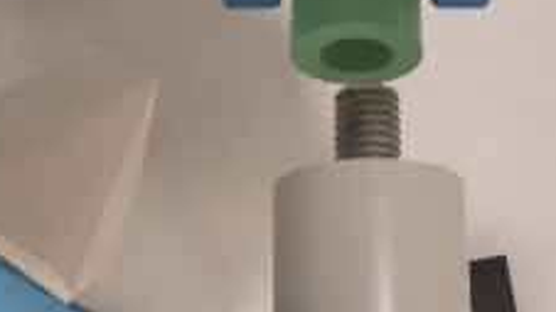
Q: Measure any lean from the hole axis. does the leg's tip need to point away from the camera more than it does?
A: yes
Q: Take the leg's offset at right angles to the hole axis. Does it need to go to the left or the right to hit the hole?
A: left
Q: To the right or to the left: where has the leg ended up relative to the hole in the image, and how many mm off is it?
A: To the right, 1 mm
